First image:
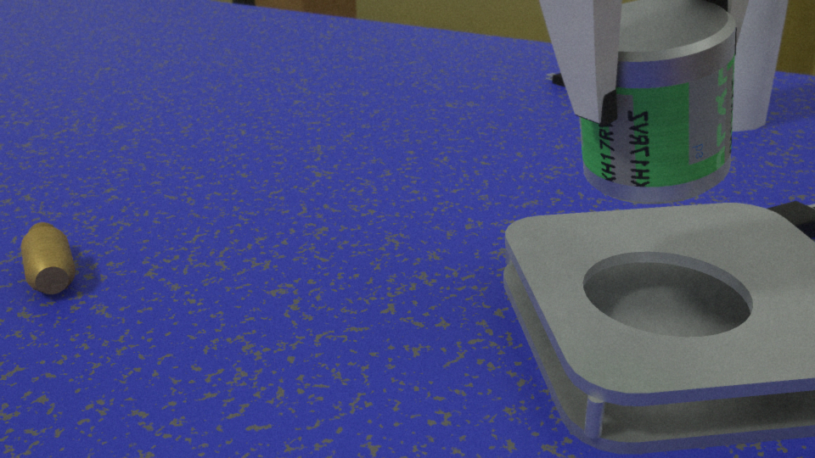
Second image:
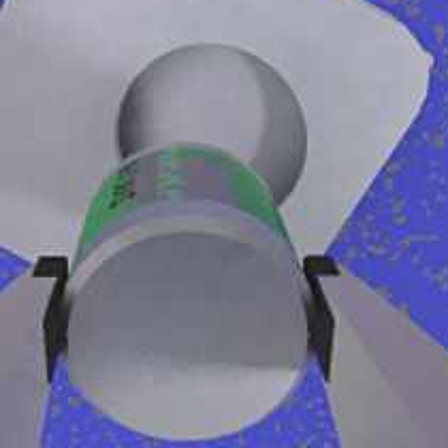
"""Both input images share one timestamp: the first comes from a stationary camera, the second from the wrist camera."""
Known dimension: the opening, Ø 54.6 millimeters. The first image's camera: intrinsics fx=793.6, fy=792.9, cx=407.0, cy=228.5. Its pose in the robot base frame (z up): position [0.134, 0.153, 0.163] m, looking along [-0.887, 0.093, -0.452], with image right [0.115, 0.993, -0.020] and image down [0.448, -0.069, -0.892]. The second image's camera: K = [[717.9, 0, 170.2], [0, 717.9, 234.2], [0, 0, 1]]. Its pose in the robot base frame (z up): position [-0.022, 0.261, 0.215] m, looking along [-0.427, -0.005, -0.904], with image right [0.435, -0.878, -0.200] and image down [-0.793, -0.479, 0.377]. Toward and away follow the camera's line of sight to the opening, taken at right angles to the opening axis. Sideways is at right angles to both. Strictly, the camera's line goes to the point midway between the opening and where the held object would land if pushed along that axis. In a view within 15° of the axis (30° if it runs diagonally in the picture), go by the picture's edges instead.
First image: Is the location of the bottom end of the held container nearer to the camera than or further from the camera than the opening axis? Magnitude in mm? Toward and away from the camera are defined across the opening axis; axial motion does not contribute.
6 mm further

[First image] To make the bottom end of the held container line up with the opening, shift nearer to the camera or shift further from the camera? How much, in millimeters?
6 mm nearer

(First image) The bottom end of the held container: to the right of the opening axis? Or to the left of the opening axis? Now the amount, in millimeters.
9 mm left

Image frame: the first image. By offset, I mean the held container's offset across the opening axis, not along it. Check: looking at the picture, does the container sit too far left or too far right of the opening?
Too far left

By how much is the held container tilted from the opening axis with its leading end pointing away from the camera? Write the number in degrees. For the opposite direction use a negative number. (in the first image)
9

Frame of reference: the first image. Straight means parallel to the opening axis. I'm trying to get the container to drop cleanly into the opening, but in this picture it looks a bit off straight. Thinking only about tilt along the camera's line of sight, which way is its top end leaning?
Toward the camera

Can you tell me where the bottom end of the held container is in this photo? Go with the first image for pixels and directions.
(655, 169)

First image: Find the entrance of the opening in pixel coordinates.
(665, 290)

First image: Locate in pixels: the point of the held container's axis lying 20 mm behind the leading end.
(653, 113)

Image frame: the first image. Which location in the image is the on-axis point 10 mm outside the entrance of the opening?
(669, 264)

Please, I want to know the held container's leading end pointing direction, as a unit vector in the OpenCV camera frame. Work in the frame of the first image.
[0.19, 0.82, 0.54]

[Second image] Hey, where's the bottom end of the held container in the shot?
(182, 232)

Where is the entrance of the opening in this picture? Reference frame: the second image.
(208, 143)

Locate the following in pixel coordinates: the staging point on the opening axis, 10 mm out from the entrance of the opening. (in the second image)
(202, 153)

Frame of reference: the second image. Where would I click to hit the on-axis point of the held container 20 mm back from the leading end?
(184, 269)

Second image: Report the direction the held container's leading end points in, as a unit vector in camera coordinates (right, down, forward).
[0.00, -0.38, 0.92]

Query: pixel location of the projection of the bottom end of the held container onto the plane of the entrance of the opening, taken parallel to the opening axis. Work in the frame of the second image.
(208, 179)

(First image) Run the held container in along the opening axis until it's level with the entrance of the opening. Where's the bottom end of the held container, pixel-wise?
(640, 277)
